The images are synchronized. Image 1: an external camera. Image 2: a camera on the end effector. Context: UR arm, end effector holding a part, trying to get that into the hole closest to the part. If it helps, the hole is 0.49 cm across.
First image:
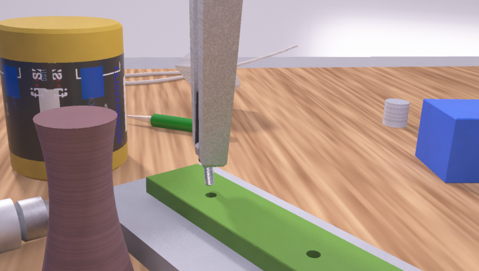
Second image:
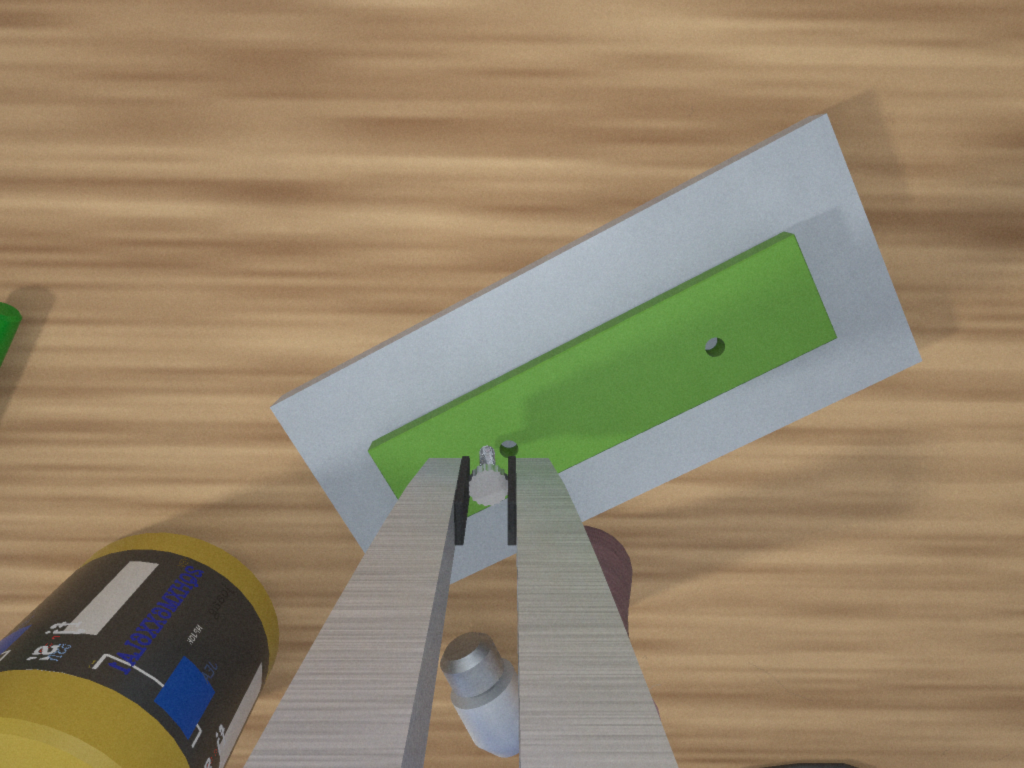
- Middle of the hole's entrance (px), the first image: (210, 195)
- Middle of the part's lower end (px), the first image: (209, 183)
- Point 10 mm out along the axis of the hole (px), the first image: (211, 172)
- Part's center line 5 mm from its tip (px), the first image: (208, 173)
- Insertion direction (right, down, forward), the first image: [-0.03, 0.95, 0.32]
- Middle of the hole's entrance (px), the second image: (508, 449)
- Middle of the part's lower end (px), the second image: (487, 452)
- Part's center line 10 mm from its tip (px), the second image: (487, 471)
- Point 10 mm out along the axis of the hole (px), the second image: (508, 464)
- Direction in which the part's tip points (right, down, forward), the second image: [-0.05, -0.37, 0.93]
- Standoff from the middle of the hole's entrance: 3 mm
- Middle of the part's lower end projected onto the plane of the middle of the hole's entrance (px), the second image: (487, 448)
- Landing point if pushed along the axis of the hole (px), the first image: (209, 189)
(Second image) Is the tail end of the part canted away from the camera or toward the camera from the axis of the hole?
Away
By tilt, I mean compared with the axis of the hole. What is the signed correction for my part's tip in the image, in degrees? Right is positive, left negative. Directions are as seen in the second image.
3.2°
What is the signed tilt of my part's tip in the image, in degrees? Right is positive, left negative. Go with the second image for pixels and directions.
-3.2°
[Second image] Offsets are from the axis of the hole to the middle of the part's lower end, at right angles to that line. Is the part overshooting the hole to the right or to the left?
left
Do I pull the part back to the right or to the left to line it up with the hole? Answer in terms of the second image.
right
